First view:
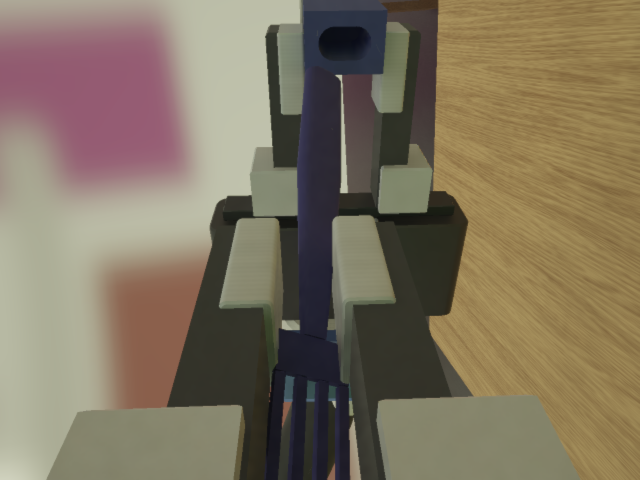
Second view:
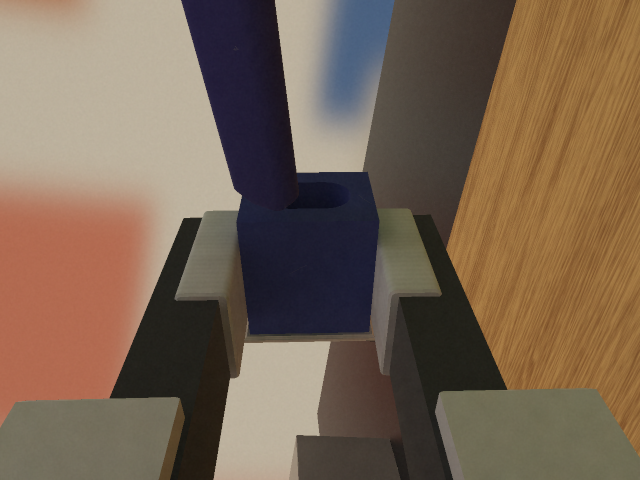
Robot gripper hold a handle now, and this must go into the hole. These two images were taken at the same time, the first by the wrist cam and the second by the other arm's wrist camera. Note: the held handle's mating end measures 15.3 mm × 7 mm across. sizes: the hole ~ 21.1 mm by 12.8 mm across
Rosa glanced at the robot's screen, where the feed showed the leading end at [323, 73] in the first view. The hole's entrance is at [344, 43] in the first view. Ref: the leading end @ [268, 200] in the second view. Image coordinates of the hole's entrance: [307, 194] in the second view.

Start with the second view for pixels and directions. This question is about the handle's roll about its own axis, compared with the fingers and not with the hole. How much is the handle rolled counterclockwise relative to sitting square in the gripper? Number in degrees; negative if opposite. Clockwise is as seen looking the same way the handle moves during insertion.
-27
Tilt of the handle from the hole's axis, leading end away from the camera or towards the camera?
Away
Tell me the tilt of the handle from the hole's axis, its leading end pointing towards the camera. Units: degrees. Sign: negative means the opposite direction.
-16
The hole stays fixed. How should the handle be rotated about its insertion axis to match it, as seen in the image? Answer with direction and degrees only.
counterclockwise 28 degrees
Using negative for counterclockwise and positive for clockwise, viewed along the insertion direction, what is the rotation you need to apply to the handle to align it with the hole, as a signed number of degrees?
-28°
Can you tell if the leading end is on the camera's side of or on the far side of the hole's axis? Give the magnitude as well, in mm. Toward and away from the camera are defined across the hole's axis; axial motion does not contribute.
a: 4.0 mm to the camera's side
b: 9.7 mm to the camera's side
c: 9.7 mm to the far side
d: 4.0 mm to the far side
b
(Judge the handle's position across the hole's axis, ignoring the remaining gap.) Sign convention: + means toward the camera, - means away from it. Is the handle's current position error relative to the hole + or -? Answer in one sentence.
The error is +.
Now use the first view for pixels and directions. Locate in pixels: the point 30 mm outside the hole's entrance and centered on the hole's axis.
[352, 63]
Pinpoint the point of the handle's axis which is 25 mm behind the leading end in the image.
[321, 110]
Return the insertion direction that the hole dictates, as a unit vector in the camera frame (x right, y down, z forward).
[-0.04, -0.57, 0.82]
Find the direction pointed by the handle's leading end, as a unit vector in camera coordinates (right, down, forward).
[0.03, -0.77, 0.63]
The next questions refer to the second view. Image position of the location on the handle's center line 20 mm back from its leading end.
[253, 127]
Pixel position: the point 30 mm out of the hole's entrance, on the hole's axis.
[306, 69]
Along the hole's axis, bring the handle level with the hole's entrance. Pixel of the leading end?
[269, 217]
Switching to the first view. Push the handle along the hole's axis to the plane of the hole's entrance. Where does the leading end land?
[322, 70]
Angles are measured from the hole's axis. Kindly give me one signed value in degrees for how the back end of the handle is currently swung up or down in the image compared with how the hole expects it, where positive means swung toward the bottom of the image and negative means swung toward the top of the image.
+16°
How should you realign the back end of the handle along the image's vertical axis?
Tilt it up
